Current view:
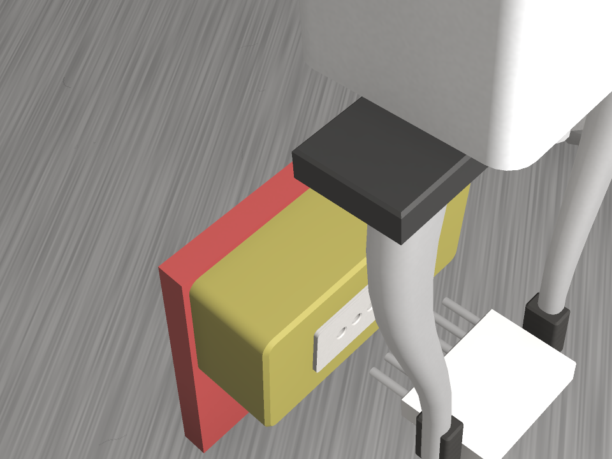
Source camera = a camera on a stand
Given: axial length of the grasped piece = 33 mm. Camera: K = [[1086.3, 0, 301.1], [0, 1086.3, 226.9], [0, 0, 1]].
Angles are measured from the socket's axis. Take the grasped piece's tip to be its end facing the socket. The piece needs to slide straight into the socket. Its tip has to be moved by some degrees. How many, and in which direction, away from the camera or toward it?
5 degrees, toward the camera.
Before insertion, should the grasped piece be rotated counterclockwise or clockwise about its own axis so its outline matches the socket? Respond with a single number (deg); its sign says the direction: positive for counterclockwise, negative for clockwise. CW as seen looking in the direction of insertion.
0
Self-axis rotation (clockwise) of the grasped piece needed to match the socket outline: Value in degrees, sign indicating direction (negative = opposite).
0
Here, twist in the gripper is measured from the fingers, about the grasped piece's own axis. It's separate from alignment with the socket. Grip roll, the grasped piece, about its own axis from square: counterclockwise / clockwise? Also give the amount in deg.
0 deg
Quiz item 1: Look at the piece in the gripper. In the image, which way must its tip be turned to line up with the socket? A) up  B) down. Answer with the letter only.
A
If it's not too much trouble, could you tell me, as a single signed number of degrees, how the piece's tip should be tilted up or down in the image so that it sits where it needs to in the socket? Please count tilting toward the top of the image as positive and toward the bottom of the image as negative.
+3°
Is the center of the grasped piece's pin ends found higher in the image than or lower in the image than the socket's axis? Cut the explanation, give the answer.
Lower
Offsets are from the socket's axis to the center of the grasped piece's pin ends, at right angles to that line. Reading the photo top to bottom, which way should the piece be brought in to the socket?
Toward the top
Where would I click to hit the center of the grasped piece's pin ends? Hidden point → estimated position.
[409, 334]
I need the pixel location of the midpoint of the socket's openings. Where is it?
[379, 298]
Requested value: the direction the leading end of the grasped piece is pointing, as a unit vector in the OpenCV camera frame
[-0.73, -0.48, 0.49]
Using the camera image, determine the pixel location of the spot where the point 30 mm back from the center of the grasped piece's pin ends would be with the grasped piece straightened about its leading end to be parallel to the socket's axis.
[517, 418]
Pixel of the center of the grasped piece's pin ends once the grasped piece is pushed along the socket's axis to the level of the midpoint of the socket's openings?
[373, 307]
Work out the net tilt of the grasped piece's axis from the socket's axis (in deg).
6 deg
